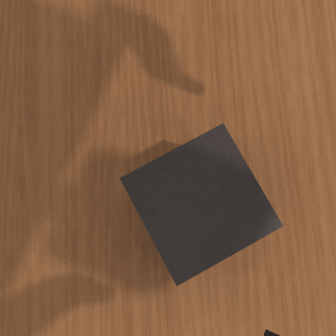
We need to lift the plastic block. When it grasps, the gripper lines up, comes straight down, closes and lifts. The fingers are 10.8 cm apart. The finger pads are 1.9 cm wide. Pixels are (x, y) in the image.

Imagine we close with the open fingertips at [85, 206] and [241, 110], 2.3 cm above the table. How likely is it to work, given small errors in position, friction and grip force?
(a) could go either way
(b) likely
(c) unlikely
a
